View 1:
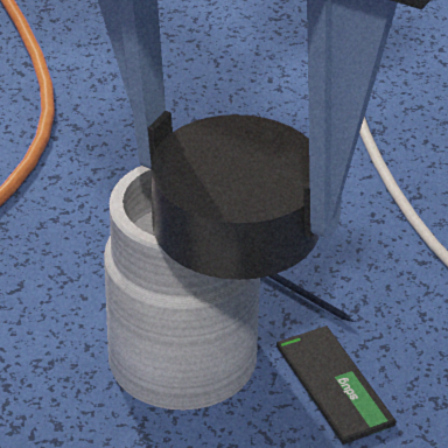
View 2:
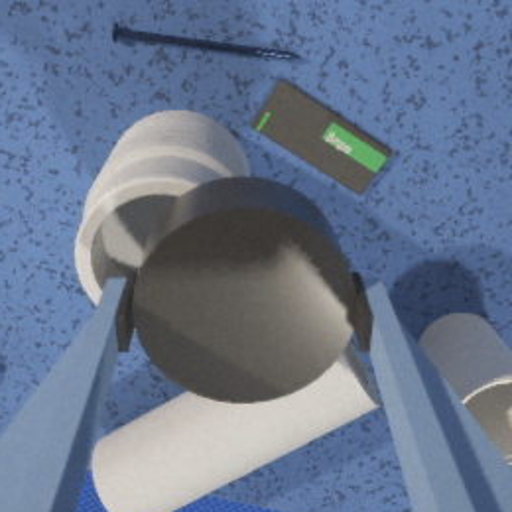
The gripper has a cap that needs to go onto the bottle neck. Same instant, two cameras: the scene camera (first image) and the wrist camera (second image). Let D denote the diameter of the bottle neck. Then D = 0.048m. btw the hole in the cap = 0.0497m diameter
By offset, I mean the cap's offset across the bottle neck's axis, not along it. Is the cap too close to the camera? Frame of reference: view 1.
Yes.
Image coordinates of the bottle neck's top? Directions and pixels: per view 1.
[182, 200]
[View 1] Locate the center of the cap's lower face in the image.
[236, 222]
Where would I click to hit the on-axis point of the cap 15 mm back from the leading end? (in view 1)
[237, 186]
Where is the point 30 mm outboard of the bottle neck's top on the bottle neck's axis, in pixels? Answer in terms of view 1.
[183, 127]
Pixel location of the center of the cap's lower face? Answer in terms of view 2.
[242, 269]
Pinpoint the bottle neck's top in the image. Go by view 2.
[162, 261]
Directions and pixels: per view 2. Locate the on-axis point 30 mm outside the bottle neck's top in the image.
[151, 318]
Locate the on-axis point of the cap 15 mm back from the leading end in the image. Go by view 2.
[244, 296]
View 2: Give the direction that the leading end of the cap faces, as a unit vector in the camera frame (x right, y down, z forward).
[-0.03, -0.40, 0.92]
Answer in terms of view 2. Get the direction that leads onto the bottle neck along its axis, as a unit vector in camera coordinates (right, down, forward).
[-0.03, -0.40, 0.92]
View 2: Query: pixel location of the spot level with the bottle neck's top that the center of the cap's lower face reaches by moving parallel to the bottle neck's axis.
[242, 266]
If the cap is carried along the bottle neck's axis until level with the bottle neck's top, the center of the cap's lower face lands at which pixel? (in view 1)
[236, 227]
